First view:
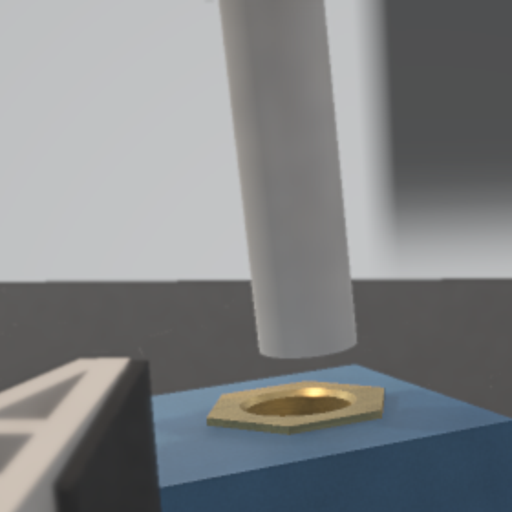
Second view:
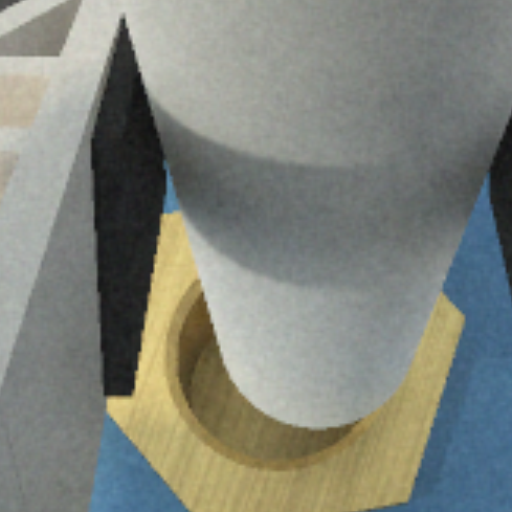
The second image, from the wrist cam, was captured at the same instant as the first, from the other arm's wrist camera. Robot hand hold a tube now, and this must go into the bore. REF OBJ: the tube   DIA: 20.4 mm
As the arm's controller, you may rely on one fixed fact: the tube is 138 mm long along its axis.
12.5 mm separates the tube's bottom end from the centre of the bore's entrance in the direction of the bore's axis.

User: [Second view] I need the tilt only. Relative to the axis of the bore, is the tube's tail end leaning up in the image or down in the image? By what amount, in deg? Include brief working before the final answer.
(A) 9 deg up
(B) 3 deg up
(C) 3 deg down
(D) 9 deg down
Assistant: Leading end at (317, 327)
50 mm back along its center line: (323, 214)
If it were straight, that would be at (323, 182)
The difference has a component of 32.0 px down in the image
At about 12.78 px/mm, that's 32.0 / 12.78 = 2.5 mm
Its tail end leans asin(2.5 / 50) = 3° that way, so its leading end points up in the image
So: C
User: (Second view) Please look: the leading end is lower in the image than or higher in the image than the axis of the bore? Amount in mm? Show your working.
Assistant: Leading end at (317, 327), bore at (279, 354)
Gap along the axis ≈ 12.5 mm
Pushed straight in, it lands at (316, 352)
Its miss has a component of 1.5 px up in the image
Scale that way ≈ 9.09 px/mm
Offset = 1.5 / 9.09 = 0.2 mm
So: 0.2 mm higher
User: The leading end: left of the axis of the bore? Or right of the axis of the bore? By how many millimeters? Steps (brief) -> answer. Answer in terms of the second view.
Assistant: Leading end at (317, 327), bore at (279, 354)
Gap along the axis ≈ 12.5 mm
Pushed straight in, it lands at (316, 352)
Its miss has a component of 37.4 px right
Scale that way ≈ 9.17 px/mm
Offset = 37.4 / 9.17 = 4.1 mm
So: 4.1 mm right
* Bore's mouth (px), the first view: (298, 401)
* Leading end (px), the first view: (308, 346)
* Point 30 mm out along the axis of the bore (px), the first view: (288, 261)
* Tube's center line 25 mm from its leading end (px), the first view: (295, 226)
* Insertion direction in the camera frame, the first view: [0.04, 0.96, 0.26]
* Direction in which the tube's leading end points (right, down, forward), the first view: [0.08, 0.95, 0.29]
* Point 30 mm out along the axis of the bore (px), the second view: (275, 288)
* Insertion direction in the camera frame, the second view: [0.00, 0.35, 0.94]
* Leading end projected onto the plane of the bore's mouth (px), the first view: (312, 404)
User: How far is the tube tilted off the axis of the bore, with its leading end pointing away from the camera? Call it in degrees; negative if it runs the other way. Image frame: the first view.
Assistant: +2
